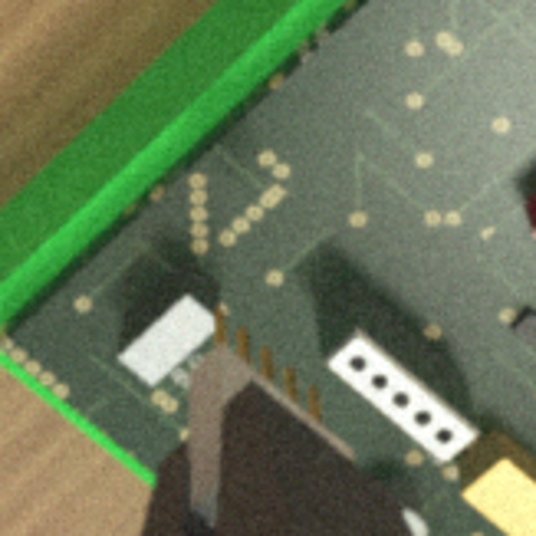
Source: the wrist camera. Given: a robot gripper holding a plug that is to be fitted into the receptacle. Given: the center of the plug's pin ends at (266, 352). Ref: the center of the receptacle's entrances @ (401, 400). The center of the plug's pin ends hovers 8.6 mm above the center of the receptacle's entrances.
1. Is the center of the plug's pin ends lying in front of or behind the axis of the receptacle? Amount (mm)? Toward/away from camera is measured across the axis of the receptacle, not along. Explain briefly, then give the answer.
Tip at (266, 352), receptacle at (401, 400)
Gap along the axis ≈ 8.6 mm
Pushed straight in, it lands at (261, 291)
Its miss has a component of 121.4 px toward the viewer
Scale that way ≈ 10.35 px/mm
Offset = 121.4 / 10.35 = 11.7 mm
Final answer: in front, 11.7 mm

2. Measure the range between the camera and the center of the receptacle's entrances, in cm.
18.3 cm

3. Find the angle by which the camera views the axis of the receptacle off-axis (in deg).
36 degrees
